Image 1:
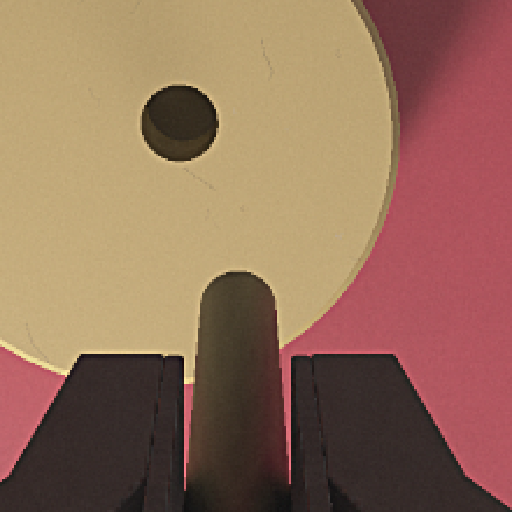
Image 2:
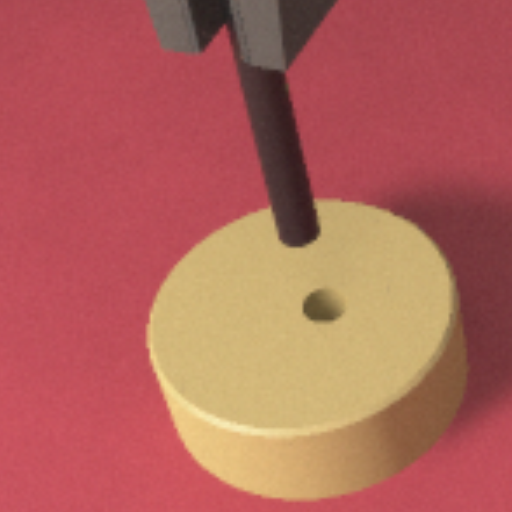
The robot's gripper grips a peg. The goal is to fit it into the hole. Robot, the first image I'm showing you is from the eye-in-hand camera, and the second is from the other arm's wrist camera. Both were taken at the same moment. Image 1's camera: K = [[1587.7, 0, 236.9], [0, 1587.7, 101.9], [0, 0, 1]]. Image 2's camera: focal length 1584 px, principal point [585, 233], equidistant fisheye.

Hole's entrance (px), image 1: [179, 123]
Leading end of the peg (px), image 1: [238, 307]
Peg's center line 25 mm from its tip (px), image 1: [237, 386]
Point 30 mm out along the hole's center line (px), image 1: [169, 169]
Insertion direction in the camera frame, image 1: [0.00, -0.15, 0.99]
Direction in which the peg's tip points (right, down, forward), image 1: [0.00, -0.16, 0.99]
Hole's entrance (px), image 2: [325, 305]
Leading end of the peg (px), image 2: [299, 232]
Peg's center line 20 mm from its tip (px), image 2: [280, 152]
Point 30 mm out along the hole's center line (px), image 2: [301, 202]
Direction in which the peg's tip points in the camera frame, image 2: [0.04, 0.70, 0.71]
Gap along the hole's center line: 36.8 mm
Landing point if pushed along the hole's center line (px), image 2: [330, 360]
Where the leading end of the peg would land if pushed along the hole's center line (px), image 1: [238, 226]
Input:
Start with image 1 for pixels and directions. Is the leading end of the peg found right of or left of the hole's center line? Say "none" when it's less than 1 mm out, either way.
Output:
Right
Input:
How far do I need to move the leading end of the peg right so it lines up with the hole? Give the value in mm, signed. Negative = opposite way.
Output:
-7.4
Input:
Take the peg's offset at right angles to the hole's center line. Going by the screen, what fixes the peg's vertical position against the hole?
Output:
Bring it higher
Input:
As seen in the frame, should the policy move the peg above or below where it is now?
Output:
Above
